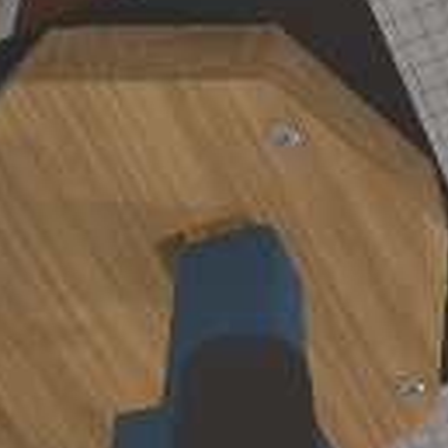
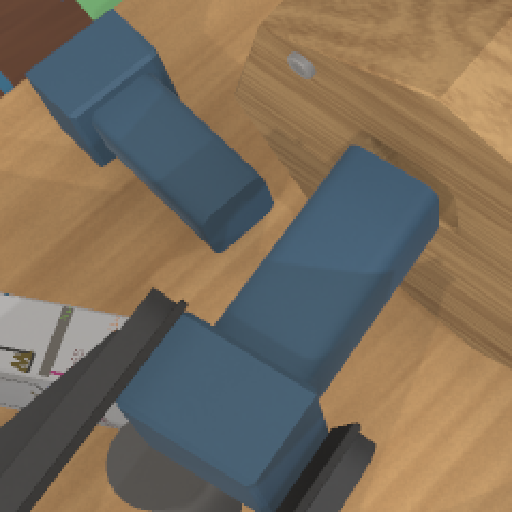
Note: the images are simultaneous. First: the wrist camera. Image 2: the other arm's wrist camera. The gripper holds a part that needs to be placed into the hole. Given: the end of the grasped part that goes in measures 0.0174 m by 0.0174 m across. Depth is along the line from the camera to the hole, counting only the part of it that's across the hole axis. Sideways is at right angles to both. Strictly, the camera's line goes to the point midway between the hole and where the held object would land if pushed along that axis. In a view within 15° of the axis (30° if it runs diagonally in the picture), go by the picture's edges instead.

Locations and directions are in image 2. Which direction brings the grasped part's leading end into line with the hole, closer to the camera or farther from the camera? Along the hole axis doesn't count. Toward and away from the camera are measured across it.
Farther

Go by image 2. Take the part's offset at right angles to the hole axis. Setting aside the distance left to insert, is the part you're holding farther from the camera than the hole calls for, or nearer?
Nearer

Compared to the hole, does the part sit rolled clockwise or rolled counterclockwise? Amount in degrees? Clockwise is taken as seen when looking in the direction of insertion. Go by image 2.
4° clockwise

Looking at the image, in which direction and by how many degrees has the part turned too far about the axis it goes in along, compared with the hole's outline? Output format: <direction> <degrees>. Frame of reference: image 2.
clockwise 4

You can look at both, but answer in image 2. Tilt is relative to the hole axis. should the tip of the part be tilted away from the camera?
no

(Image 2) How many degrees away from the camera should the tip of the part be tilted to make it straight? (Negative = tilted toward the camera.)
-3°

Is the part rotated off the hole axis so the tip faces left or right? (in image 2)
Left

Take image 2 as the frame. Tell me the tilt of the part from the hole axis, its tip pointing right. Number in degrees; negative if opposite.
-5

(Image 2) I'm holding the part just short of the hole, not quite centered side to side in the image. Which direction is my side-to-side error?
Leftward.

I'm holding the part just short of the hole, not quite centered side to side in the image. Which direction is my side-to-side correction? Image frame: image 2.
Rightward.

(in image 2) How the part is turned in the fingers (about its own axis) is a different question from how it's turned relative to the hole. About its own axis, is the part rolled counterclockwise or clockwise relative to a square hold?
Counterclockwise
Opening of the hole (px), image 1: (218, 271)
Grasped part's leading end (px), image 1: (240, 273)
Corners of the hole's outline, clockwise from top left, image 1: (148, 246), (243, 213), (288, 293), (195, 324)
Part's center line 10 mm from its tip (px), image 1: (239, 312)
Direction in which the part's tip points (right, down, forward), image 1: [0.00, -0.38, 0.93]
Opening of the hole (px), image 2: (413, 185)
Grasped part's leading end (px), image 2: (395, 188)
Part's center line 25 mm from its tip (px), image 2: (308, 307)
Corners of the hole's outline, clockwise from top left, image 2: (365, 133), (451, 190), (457, 235), (377, 181)
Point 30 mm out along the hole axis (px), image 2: (298, 318)
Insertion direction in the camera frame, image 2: [0.58, -0.74, 0.35]
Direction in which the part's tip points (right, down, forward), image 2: [0.50, -0.78, 0.39]
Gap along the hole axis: 0.37 cm
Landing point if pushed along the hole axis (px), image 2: (408, 172)
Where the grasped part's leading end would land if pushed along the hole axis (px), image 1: (242, 260)
